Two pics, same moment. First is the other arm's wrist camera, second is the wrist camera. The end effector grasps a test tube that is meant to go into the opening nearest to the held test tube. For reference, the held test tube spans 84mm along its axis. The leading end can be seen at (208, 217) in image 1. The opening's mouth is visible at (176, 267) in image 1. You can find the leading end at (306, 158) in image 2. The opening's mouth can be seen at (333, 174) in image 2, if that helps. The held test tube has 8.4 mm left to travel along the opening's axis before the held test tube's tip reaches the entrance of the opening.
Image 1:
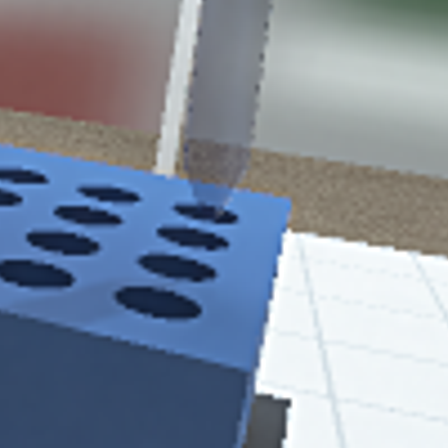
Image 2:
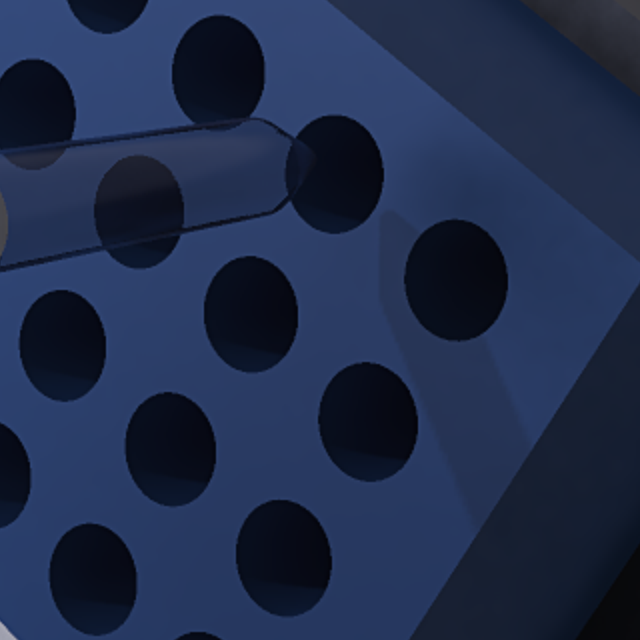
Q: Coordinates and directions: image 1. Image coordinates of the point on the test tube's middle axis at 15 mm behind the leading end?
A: (222, 109)

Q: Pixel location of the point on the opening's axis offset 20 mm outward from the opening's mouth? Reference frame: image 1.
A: (201, 125)

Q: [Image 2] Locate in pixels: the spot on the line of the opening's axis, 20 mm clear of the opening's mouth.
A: (180, 174)

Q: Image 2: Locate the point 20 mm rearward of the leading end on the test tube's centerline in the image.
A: (159, 183)

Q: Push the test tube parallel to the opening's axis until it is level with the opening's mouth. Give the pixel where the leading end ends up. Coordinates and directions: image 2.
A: (365, 159)

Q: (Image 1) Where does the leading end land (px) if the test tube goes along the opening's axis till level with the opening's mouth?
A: (198, 276)

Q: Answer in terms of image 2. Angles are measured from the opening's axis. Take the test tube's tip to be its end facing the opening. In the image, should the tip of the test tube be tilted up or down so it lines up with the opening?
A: down

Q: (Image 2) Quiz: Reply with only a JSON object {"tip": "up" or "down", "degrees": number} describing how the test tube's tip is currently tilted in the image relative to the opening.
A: {"tip": "up", "degrees": 6}

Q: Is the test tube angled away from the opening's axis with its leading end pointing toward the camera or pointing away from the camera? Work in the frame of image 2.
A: Away

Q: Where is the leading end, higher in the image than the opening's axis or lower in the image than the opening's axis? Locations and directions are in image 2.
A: Higher

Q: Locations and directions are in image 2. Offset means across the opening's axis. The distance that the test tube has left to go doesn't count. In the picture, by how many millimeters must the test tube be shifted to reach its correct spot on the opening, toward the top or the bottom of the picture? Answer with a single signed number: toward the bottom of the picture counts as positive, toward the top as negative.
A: +1.4 mm

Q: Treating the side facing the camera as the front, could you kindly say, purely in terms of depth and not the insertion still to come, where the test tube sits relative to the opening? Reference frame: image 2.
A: In front of it
